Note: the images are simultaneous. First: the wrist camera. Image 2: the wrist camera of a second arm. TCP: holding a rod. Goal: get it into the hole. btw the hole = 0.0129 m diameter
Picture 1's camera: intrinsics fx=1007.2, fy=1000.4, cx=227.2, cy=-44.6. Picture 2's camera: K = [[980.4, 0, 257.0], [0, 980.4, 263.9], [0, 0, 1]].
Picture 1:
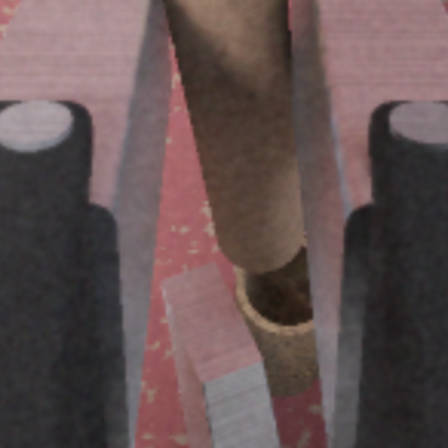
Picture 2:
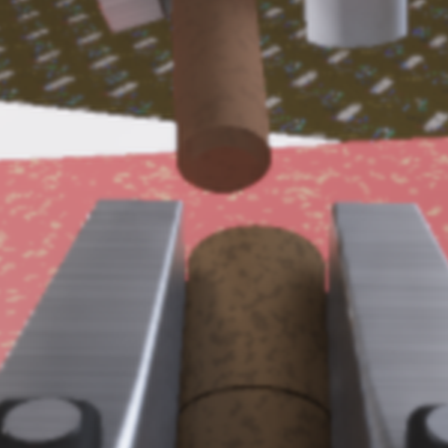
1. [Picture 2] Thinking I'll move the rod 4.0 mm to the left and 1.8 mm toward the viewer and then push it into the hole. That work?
Not yet. That move goes the wrong way. Tilt the rod's rear end 5 deg to the right, pivoting on its tip. Move the rod 4.0 mm to the right and 1.8 mm toward the viewer. Then push it straight in.
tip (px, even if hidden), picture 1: [260, 235]
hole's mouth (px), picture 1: [287, 282]
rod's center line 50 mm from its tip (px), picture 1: [229, 20]
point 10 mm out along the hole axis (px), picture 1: [290, 254]
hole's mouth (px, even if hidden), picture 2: [256, 268]
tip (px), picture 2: [224, 171]
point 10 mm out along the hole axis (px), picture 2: [257, 199]
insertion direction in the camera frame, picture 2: [-0.01, 0.80, -0.60]
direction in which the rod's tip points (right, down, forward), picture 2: [0.07, 0.79, -0.61]
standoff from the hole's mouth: 15.9 mm
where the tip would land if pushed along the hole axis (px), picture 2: [220, 276]
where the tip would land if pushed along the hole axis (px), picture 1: [258, 281]
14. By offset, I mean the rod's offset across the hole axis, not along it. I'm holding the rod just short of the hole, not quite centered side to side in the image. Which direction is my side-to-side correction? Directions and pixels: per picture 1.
Rightward.
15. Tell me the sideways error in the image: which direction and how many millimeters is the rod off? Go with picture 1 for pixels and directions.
Left, 4.3 mm
